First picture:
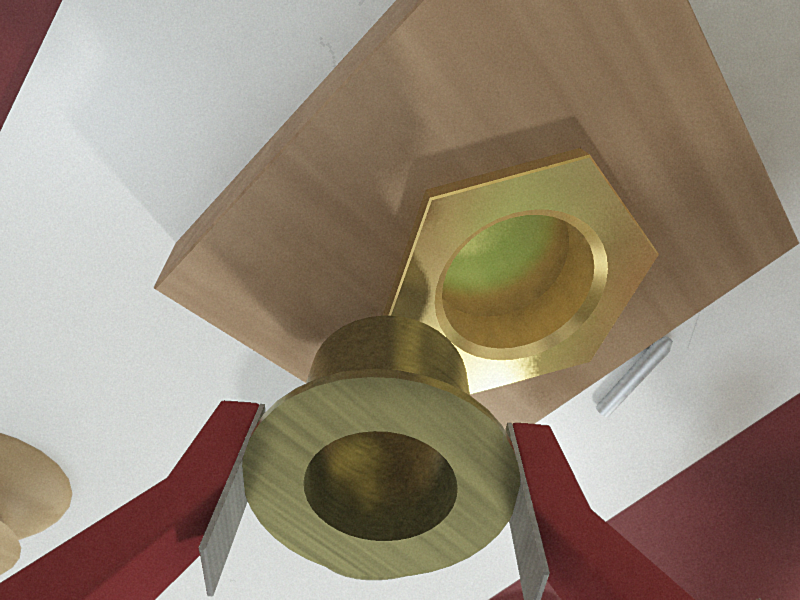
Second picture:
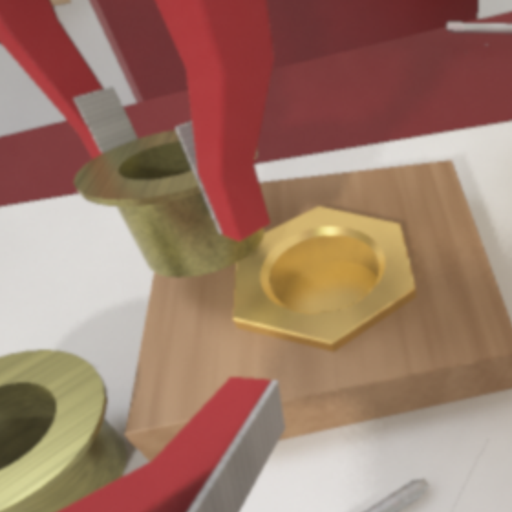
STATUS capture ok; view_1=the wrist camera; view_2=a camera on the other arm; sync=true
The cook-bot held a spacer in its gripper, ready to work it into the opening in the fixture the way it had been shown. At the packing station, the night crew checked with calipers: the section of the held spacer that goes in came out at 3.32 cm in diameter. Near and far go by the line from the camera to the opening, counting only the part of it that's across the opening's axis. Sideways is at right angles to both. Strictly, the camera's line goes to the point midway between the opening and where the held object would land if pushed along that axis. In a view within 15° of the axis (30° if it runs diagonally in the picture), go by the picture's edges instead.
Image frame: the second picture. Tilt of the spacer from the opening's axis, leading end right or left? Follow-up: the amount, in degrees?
0 degrees
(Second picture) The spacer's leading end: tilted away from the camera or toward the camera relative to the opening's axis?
toward
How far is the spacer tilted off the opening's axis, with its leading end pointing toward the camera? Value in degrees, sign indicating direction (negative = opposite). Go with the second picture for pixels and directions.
12
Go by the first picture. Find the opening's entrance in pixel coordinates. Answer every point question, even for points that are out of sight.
x=521, y=292
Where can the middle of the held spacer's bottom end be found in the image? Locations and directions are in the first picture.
x=388, y=383
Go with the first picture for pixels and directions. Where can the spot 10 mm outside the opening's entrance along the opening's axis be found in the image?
x=538, y=319
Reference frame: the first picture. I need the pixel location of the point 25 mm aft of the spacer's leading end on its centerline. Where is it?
x=381, y=475
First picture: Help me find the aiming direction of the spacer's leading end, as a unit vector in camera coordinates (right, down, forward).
[0.03, -0.47, 0.88]
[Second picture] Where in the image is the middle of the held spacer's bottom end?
x=207, y=244
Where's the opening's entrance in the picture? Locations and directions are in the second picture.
x=324, y=266
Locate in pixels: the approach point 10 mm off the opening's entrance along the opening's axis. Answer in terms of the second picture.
x=318, y=244
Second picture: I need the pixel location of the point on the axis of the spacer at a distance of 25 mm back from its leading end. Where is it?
x=174, y=169
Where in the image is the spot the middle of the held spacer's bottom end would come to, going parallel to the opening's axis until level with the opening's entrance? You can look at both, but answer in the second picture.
x=215, y=262
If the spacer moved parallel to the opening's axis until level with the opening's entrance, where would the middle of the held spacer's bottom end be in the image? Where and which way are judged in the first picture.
x=384, y=359
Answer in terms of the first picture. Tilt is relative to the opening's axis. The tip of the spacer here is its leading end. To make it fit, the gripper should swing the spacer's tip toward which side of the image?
Left
